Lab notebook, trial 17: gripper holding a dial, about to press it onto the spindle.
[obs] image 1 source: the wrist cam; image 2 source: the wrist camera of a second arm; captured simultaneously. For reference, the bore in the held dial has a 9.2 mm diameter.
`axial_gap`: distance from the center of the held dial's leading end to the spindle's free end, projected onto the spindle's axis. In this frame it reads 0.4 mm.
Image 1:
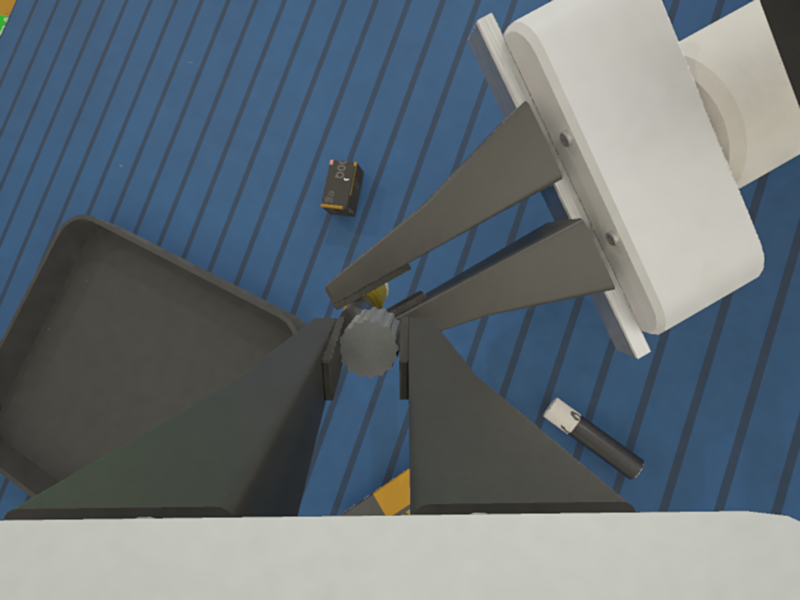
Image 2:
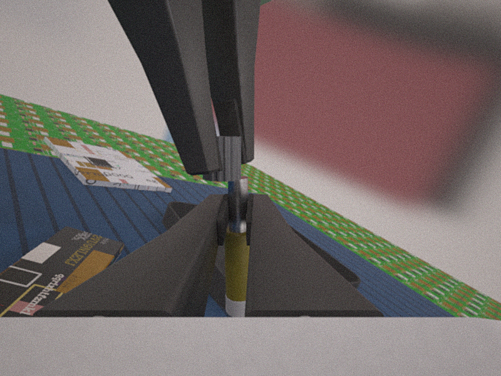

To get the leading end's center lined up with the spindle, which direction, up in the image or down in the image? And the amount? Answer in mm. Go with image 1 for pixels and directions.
Up, 3.5 mm

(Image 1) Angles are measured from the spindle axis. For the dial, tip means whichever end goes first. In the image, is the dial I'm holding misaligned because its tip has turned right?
Yes

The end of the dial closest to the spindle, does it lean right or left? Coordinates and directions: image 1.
It leans right.
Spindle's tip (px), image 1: [353, 321]
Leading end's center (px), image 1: [376, 333]
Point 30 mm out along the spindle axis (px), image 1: [336, 349]
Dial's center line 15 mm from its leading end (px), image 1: [369, 346]
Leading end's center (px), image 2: [221, 178]
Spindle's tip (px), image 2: [237, 177]
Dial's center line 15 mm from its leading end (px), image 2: [221, 142]
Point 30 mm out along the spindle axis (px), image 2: [236, 106]
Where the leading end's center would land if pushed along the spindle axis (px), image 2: [221, 179]
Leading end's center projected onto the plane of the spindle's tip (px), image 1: [376, 332]

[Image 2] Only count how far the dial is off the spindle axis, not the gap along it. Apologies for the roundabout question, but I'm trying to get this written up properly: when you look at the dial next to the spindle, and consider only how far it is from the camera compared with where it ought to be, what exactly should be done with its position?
Move it farther from the camera

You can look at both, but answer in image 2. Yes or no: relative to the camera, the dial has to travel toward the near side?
No
